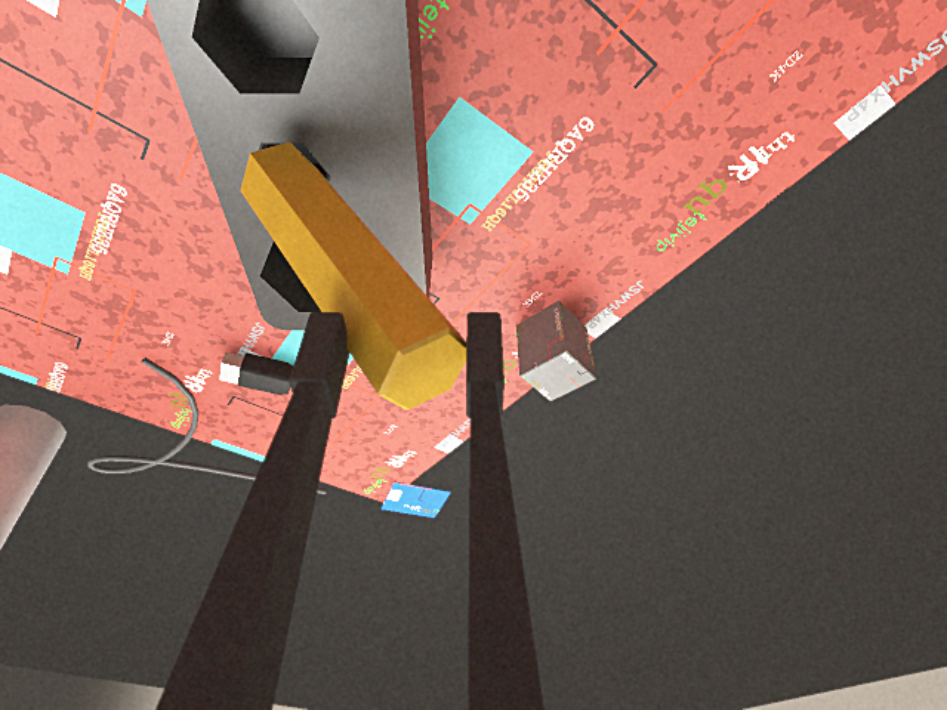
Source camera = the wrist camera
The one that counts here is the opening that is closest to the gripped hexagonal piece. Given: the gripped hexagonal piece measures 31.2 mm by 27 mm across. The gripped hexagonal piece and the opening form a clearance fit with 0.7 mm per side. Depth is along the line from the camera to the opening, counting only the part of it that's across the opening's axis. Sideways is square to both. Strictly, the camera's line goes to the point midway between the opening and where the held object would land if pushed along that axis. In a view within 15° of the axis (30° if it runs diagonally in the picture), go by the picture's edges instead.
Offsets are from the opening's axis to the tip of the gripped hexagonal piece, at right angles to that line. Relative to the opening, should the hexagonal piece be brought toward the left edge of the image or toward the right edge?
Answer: It should be brought toward the right edge.
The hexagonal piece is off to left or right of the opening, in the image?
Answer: Left
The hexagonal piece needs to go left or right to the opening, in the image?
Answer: Right
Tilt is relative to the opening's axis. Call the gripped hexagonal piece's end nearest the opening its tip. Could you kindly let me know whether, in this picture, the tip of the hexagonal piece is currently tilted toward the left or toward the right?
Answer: The tip is tilted toward the left.
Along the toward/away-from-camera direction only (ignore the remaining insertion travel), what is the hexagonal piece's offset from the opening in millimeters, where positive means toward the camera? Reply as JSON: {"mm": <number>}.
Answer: {"mm": 8}
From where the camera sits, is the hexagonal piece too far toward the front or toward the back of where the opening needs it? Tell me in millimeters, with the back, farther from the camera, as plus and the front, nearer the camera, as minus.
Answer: -8 mm
